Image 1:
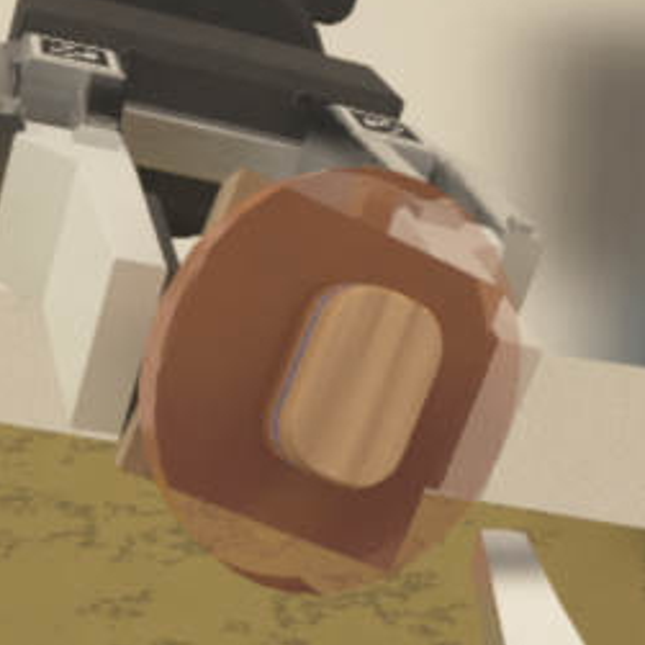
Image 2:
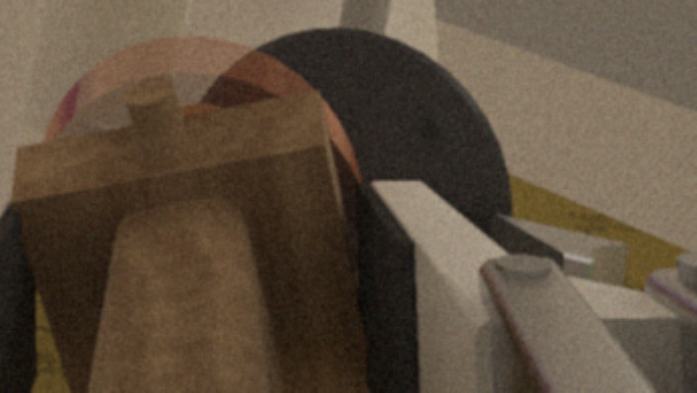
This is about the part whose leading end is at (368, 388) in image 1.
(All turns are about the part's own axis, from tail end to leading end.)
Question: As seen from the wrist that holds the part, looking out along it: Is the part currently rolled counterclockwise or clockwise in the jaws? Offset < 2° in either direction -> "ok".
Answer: Counterclockwise
